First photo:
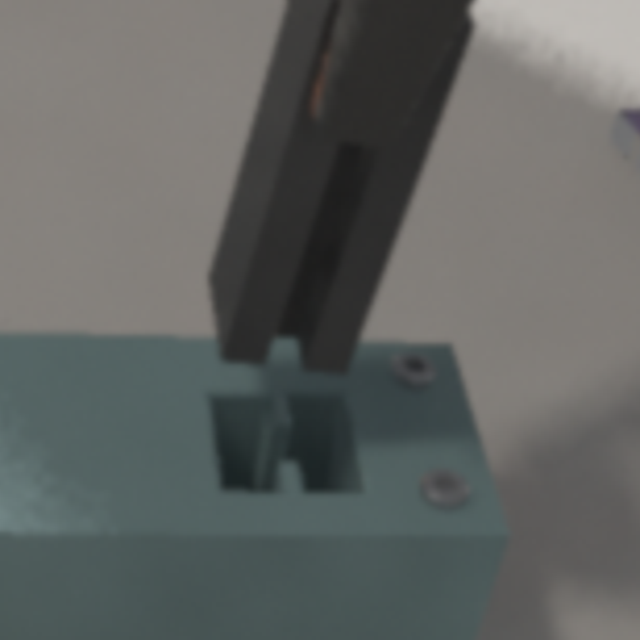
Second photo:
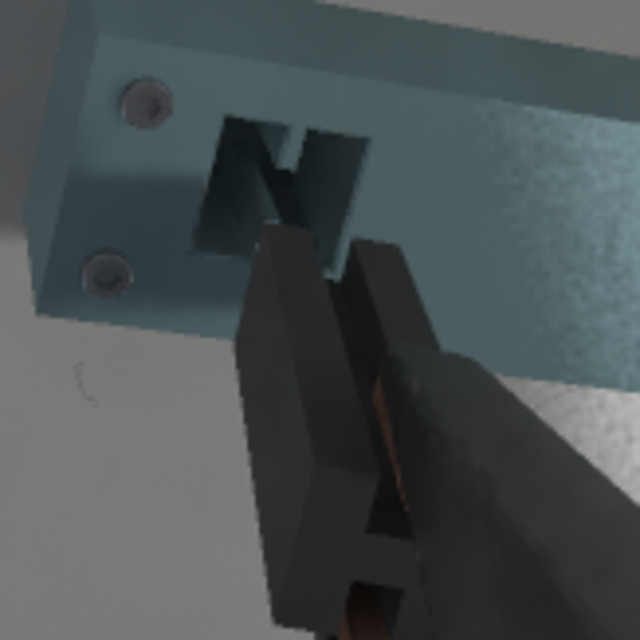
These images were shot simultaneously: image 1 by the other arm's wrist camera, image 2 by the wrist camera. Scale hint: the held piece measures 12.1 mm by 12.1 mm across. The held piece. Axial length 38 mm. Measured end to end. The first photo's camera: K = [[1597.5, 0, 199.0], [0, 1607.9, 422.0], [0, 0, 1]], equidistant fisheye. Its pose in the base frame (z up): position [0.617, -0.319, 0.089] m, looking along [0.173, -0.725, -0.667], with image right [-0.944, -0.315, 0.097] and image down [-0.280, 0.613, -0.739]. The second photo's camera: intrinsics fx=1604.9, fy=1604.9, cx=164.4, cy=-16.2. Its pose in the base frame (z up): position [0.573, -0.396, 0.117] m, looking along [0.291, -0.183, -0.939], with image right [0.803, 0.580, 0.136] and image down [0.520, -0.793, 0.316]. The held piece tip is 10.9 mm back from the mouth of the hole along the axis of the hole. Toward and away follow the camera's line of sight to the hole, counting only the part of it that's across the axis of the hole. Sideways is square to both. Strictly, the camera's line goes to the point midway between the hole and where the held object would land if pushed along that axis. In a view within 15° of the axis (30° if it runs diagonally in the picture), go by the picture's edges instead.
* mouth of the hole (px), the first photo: [285, 439]
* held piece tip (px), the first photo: [275, 325]
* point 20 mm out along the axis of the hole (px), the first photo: [315, 274]
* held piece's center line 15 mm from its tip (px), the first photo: [317, 198]
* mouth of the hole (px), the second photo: [280, 196]
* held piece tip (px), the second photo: [315, 295]
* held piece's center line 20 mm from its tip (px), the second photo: [347, 416]
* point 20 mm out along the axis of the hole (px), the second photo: [330, 305]
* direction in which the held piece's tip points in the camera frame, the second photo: [-0.03, -0.26, 0.96]
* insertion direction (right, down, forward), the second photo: [-0.14, -0.32, 0.94]
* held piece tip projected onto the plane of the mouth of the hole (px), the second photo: [289, 237]
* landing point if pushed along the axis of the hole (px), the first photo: [261, 411]
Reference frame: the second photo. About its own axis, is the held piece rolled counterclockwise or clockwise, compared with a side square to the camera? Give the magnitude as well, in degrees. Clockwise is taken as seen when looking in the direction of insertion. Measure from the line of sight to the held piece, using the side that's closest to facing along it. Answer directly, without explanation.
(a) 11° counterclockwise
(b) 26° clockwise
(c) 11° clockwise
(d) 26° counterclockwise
b
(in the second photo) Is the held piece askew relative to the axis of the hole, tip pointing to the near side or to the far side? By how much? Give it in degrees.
6° to the far side
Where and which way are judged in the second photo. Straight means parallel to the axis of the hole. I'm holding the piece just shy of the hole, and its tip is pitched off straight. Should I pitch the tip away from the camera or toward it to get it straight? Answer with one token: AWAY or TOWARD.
TOWARD
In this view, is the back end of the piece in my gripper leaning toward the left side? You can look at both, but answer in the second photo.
Yes
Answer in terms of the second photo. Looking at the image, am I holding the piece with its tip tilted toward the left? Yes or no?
No
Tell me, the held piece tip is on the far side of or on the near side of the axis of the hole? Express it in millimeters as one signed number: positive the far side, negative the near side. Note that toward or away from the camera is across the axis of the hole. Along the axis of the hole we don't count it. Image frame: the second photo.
4
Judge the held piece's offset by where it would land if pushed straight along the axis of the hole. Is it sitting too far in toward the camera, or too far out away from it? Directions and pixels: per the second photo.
Too far out away from it
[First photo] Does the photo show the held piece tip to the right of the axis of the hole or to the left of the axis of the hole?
left
